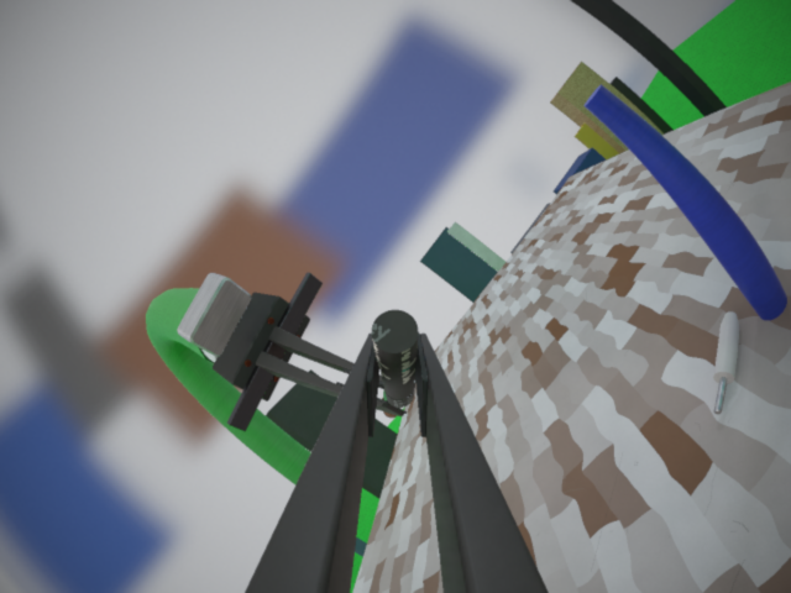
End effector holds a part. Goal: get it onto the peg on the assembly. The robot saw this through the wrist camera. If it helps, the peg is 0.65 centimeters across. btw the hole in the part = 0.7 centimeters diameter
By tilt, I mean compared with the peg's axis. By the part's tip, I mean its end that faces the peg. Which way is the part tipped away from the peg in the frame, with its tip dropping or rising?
dropping

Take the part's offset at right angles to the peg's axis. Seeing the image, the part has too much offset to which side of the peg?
The right

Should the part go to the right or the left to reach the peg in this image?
The left

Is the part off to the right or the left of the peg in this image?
The right

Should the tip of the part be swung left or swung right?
It should be swung left.

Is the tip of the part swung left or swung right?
It's swung right.
